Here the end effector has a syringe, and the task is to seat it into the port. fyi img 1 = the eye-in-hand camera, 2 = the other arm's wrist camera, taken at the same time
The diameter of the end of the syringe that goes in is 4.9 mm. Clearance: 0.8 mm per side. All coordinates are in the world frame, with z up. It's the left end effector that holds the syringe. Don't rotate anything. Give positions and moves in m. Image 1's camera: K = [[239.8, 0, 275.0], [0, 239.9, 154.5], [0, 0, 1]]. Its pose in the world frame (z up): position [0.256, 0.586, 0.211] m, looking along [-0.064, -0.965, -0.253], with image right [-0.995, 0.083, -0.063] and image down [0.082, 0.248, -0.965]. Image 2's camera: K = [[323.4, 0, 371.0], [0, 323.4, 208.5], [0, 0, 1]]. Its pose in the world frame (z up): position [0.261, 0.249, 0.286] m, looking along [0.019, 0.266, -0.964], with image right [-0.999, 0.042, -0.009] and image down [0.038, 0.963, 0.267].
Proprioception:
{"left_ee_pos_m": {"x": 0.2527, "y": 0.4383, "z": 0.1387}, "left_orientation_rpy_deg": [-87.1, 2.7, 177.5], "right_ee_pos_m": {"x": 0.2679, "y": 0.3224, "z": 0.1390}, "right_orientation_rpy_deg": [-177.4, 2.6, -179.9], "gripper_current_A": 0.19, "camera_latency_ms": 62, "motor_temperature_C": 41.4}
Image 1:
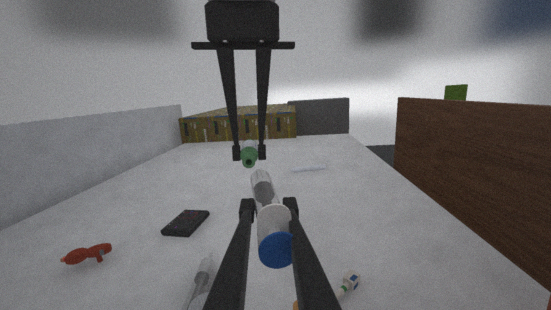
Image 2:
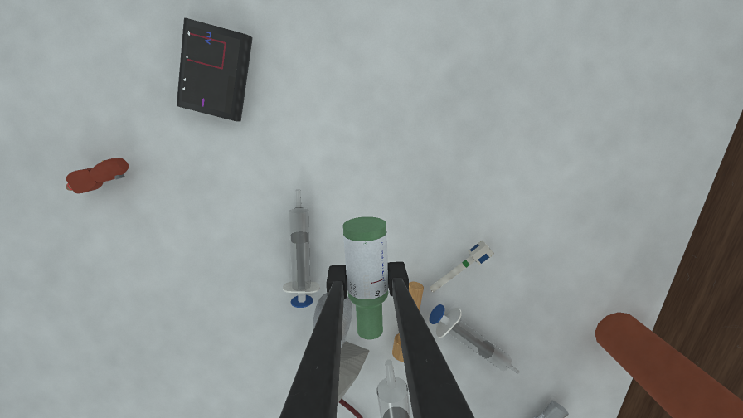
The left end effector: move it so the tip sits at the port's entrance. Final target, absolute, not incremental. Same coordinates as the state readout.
{"x": 0.2616, "y": 0.4163, "z": 0.1415}
